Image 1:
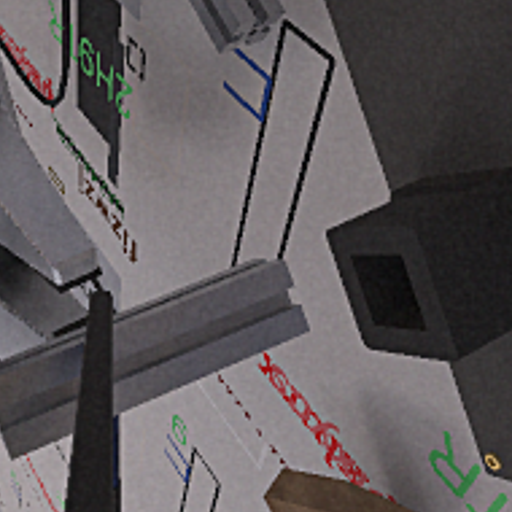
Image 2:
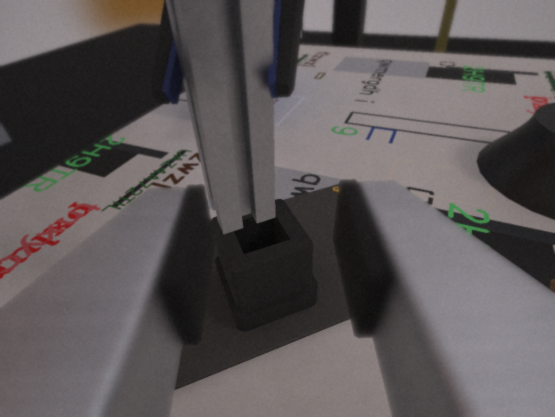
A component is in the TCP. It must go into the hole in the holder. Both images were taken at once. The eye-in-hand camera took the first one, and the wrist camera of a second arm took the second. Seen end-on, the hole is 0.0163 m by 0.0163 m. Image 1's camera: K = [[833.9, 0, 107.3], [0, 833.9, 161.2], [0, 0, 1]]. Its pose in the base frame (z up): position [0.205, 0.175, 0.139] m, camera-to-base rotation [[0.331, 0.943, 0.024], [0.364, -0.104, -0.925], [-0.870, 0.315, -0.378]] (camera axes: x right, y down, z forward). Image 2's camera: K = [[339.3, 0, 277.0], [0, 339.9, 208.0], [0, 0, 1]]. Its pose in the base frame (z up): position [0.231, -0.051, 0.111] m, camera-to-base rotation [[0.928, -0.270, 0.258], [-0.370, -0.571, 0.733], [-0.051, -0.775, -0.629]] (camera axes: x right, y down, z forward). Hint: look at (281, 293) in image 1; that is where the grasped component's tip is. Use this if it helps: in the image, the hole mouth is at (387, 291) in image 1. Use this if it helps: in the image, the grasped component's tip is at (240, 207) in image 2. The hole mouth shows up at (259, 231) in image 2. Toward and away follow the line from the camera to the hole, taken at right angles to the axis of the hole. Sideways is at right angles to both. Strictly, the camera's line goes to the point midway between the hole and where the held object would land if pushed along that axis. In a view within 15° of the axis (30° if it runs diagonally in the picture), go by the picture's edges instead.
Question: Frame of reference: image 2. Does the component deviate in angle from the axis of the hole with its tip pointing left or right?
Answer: Left
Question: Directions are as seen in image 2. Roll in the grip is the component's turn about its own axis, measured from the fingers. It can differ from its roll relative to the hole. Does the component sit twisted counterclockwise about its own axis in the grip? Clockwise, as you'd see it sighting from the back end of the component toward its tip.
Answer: Yes
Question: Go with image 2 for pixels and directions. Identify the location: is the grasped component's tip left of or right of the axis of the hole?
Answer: Left
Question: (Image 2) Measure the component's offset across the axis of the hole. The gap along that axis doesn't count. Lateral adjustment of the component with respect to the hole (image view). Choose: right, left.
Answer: Right
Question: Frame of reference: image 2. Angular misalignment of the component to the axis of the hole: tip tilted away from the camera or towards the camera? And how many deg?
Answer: 8° away
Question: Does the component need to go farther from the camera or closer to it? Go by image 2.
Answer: Farther from the camera, by 10 mm.
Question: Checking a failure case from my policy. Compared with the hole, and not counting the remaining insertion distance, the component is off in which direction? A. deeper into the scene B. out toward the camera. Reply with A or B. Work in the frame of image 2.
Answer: B
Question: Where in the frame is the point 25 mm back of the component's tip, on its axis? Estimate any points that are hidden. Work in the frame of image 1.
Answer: (174, 337)
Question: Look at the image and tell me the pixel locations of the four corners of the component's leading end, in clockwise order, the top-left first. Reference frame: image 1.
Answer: (255, 258), (285, 260), (310, 331), (278, 323)
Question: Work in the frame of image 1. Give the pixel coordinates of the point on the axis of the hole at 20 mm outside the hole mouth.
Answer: (312, 329)
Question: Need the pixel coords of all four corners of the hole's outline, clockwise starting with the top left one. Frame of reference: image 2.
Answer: (230, 223), (272, 211), (290, 239), (244, 254)
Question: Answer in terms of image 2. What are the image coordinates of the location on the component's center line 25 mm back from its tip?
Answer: (231, 133)
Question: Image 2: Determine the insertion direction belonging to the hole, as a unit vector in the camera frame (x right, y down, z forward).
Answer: [0.05, 0.78, 0.63]
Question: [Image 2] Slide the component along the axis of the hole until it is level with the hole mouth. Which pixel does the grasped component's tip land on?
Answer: (247, 253)
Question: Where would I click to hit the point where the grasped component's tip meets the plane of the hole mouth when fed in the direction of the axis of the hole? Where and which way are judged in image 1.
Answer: (351, 260)
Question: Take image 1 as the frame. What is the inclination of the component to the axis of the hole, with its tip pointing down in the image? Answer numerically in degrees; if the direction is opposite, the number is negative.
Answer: +3
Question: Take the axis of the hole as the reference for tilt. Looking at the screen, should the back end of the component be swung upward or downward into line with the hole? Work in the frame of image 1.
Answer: downward
